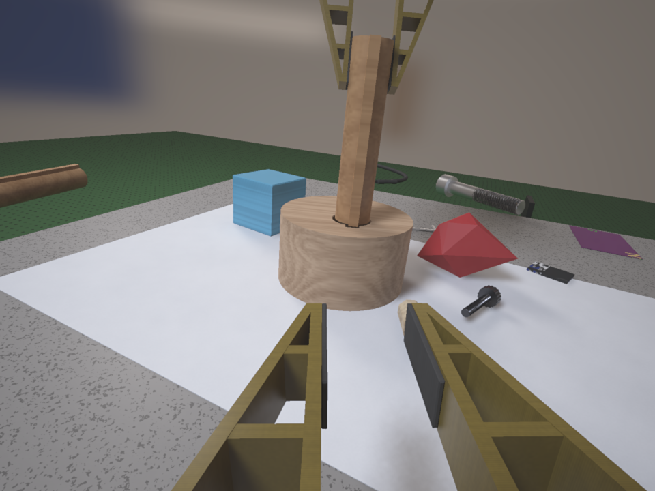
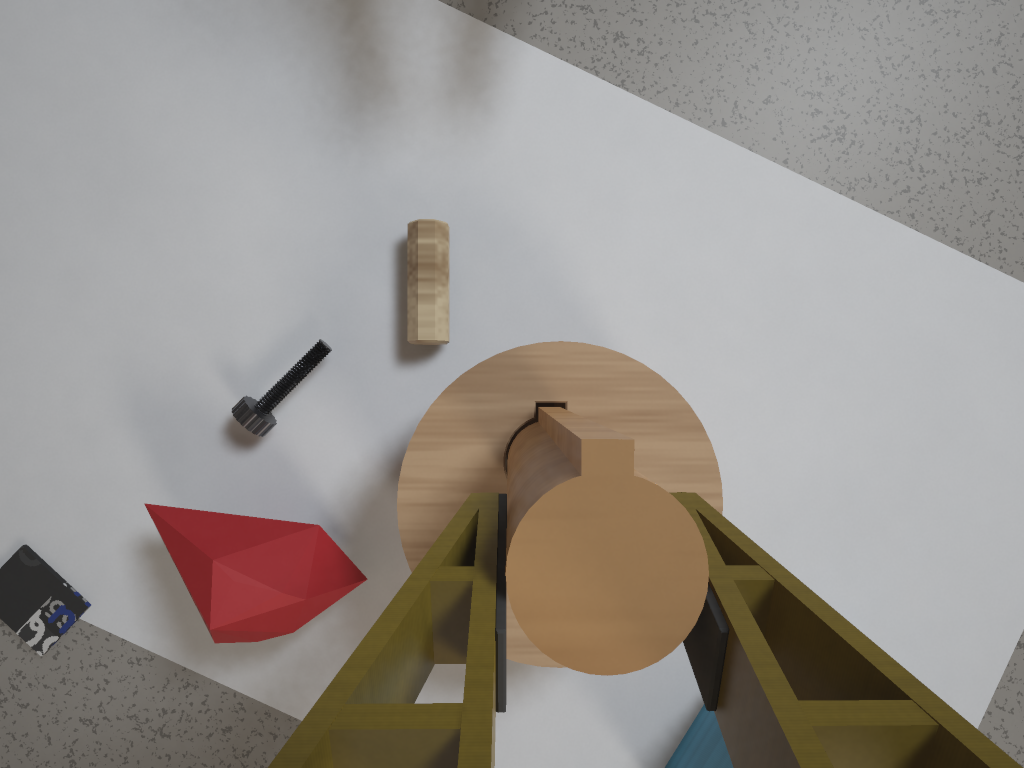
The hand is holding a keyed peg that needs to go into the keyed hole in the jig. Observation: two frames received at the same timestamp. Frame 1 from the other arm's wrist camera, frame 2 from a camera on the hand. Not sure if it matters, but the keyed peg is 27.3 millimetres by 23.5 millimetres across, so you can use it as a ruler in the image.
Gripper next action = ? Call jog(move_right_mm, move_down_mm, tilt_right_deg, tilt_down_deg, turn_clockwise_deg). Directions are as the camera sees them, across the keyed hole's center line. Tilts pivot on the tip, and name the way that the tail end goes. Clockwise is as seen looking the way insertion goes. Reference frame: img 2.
jog(0.5, 0.0, 0, 0, 0)

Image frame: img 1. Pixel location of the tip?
(352, 219)

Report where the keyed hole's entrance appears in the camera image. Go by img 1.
(351, 219)

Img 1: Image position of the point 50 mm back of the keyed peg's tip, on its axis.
(361, 143)

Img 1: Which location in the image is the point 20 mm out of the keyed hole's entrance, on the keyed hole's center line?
(354, 190)

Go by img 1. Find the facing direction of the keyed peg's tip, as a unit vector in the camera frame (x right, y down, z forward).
[-0.09, 0.92, 0.37]

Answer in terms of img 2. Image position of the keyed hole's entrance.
(550, 461)

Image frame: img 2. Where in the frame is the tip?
(549, 461)

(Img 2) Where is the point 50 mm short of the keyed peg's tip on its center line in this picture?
(564, 491)

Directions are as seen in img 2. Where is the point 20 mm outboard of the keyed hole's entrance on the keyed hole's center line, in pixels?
(555, 471)

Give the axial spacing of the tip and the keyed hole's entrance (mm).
0 mm

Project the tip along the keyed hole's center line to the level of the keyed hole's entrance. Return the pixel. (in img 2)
(549, 461)

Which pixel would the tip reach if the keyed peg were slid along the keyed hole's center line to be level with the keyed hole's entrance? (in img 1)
(352, 219)

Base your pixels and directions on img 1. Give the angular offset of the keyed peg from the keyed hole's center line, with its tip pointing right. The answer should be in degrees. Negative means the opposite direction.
0

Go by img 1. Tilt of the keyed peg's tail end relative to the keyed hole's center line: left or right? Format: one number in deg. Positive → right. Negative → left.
0
